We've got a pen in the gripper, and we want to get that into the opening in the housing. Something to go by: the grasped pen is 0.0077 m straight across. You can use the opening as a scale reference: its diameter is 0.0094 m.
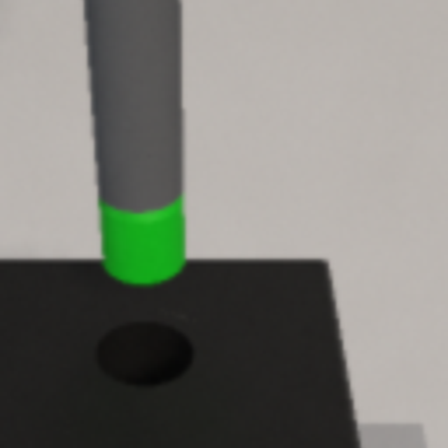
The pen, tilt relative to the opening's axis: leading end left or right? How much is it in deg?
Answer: right, 2.0°
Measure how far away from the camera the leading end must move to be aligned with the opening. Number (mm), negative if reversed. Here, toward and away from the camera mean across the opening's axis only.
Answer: -5
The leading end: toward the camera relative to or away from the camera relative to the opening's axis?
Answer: away
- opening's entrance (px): (144, 353)
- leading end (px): (144, 267)
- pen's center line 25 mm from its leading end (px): (132, 11)
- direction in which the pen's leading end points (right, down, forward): [0.04, 0.71, 0.70]
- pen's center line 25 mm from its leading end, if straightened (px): (143, 13)
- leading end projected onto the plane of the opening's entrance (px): (144, 320)
